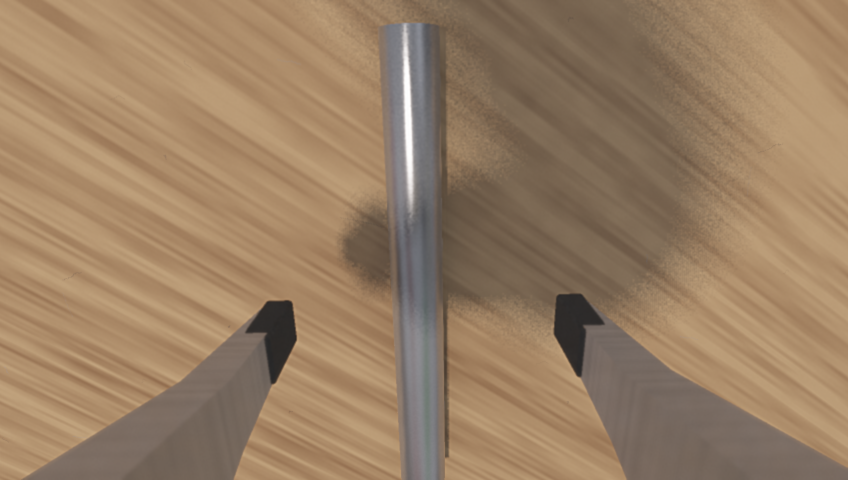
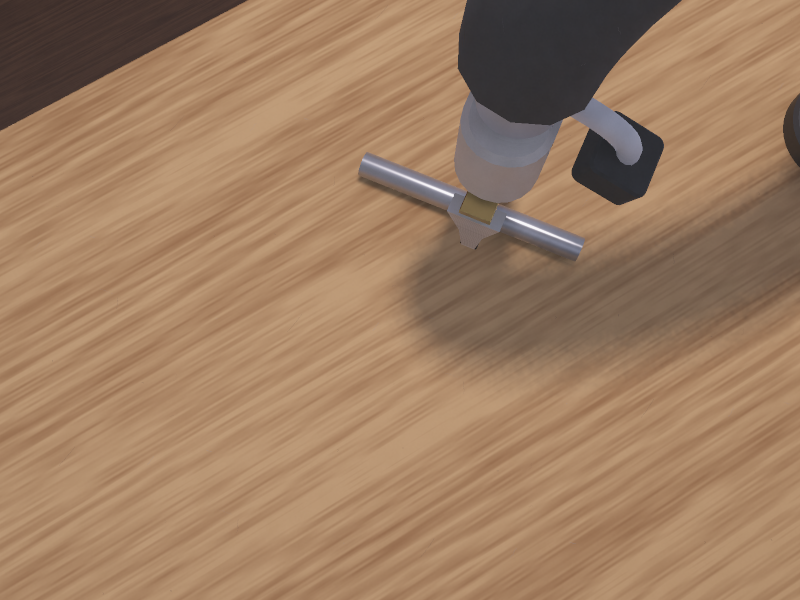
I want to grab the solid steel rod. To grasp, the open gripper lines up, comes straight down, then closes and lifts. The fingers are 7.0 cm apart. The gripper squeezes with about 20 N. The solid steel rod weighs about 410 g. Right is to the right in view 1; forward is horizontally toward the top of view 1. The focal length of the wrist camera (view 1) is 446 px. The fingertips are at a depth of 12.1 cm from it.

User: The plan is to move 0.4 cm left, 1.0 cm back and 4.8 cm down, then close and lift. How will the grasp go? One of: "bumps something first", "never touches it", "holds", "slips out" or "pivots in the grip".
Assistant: holds
